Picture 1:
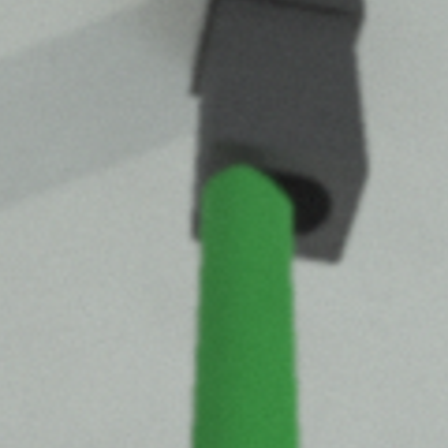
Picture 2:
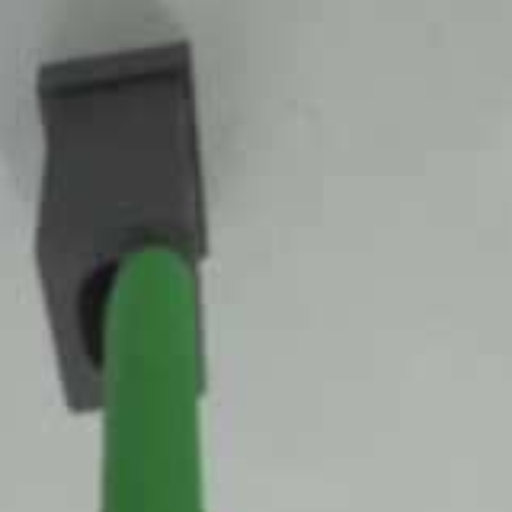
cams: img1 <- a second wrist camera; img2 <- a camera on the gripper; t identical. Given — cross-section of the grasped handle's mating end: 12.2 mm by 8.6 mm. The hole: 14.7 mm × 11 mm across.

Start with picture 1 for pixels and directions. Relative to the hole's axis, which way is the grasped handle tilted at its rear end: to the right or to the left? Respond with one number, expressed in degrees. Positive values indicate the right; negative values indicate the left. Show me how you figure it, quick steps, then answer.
Leading end at (246, 185)
30 mm back along its center line: (246, 345)
If it were straight, that would be at (244, 345)
The difference has a component of 1.8 px to the right
At about 8.81 px/mm, that's 1.8 / 8.81 = 0.2 mm
Its rear end leans asin(0.2 / 30) = 0° that way
Answer: 0
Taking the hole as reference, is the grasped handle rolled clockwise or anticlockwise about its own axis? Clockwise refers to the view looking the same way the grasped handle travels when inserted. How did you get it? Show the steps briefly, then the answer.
Across its leading end, its midline runs from (224, 172) to (268, 199)
Matched to the hole, that would run from (219, 181) to (273, 190)
So it's rolled about 26° clockwise
Answer: Clockwise
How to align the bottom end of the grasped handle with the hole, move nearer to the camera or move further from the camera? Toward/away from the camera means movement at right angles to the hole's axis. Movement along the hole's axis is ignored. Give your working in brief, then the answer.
Picture 1: leading end at (246, 185), hole at (278, 203)
Picture 2: leading end at (149, 284), hole at (124, 323)
Let g be the gap along the axis, d the offset away from picture 1's camera, and s the offset to the right in picture 1
s ≈ -4.2 mm
In picture 1 it looks -2.4 mm out along the axis: 0.61 g + 0.79 d + 0.01 s = -2.4
In picture 2 it looks 2.7 mm across the axis (right is positive): -0.93 d + 0.37 s = 2.7
Solving: g = 2.1 mm, d = -4.6 mm
Answer: Further
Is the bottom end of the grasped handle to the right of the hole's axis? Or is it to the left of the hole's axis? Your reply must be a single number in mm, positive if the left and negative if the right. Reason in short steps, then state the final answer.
Leading end at (246, 185), hole at (278, 203)
Gap along the axis ≈ 2.0 mm
Pushed straight in, it lands at (247, 176)
Its miss has a component of 31.3 px to the left
Scale that way ≈ 7.47 px/mm
Offset = 31.3 / 7.47 = 4.2 mm
Answer: 4.2
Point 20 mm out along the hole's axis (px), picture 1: (280, 304)
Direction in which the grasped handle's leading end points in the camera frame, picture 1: [-0.01, -0.58, 0.81]
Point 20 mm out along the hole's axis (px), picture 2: (122, 419)
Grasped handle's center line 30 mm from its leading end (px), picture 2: (150, 439)
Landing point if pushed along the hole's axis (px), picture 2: (148, 275)
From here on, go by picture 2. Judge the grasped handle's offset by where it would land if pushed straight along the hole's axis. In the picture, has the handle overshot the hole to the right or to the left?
It has overshot to the right.
